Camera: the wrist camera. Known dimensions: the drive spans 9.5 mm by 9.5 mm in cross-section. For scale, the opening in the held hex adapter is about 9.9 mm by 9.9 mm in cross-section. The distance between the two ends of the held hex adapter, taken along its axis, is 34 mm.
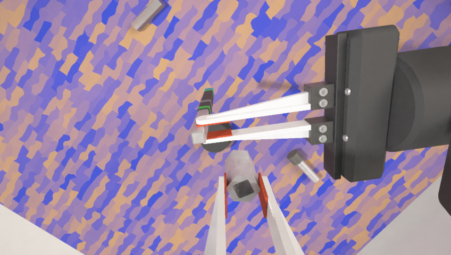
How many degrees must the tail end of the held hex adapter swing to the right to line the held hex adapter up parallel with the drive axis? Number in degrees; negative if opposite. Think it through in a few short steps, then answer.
Leading end at (238, 161)
30 mm back along its center line: (242, 185)
If it were straight, that would be at (242, 184)
The difference has a component of 0.2 px to the right
At about 1.69 px/mm, that's 0.2 / 1.69 = 0.1 mm
Its tail end leans asin(0.1 / 30) = 0° that way
Answer: 0
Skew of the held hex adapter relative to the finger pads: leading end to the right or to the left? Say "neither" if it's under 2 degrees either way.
neither
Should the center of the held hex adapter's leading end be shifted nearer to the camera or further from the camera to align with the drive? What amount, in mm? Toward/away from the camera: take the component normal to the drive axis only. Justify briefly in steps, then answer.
Leading end at (238, 161), drive at (198, 138)
Gap along the axis ≈ 0.6 mm
Pushed straight on, it lands at (238, 160)
Its miss has a component of 21.9 px further from the camera
Scale that way ≈ 1.3 px/mm
Offset = 21.9 / 1.3 = 16.8 mm
Answer: Nearer, 16.8 mm
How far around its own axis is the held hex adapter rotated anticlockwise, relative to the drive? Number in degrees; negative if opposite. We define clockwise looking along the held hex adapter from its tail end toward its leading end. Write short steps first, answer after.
Across its leading end, its midline runs from (227, 165) to (250, 156)
Matched to the drive, that would run from (226, 162) to (251, 159)
So it's rolled about 18° anticlockwise
Answer: 18
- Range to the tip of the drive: 16.0 cm
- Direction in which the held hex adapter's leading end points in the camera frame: [-0.02, -0.34, 0.94]
